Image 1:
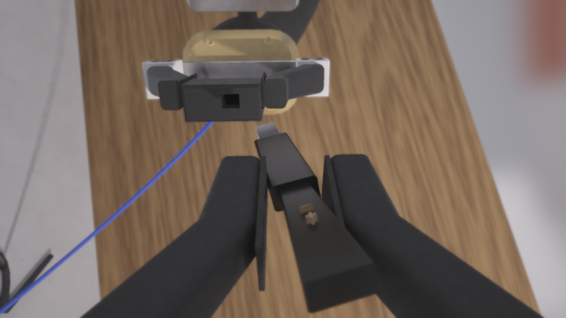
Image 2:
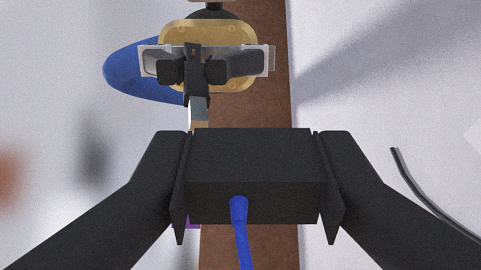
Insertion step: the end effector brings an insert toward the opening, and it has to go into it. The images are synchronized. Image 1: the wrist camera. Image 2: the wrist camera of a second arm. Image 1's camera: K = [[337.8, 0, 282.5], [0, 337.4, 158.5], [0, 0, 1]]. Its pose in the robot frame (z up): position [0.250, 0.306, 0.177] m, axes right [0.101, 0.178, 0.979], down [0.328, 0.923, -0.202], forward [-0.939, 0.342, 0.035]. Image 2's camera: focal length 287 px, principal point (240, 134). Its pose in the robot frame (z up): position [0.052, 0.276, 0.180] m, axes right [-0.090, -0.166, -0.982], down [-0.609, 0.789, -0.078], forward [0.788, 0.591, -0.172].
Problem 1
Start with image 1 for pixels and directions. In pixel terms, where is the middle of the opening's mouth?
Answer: (230, 101)
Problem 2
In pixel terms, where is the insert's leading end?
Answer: (265, 130)
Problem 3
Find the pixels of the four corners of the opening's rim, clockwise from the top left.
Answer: (220, 94), (239, 93), (240, 108), (221, 108)
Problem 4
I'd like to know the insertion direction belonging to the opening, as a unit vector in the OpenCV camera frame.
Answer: [-0.01, -0.35, 0.94]
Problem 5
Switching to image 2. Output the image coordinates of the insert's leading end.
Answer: (199, 126)
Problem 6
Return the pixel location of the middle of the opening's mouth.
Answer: (239, 143)
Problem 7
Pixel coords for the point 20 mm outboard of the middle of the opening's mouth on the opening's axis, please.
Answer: (239, 107)
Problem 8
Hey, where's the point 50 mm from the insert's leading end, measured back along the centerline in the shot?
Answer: (194, 68)
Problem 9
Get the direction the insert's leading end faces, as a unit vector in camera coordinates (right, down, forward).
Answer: [0.16, 0.59, -0.79]
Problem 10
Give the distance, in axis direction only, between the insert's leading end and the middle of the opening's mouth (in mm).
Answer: 18.6 mm
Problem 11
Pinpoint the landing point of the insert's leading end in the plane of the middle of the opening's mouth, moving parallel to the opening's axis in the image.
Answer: (191, 161)
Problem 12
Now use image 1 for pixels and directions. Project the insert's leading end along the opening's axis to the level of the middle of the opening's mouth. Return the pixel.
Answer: (267, 118)
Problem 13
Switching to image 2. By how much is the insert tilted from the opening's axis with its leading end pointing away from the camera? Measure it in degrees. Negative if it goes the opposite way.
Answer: -1
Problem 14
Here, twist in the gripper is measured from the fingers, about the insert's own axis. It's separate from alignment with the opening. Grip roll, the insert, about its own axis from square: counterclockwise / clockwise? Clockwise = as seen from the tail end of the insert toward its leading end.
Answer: counterclockwise
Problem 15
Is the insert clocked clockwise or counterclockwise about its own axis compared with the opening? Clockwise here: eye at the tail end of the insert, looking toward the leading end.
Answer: counterclockwise
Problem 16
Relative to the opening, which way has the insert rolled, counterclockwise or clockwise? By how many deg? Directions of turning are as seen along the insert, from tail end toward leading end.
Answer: counterclockwise, 11 degrees
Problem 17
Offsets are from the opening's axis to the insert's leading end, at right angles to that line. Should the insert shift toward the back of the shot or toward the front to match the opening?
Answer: Toward the front
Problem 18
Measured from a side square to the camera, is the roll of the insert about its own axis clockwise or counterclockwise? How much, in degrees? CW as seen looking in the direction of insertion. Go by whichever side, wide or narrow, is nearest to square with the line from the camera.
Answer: counterclockwise, 10 degrees
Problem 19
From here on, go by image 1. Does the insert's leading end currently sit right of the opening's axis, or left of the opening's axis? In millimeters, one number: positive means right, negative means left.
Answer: +14.4
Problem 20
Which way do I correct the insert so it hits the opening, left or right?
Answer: left
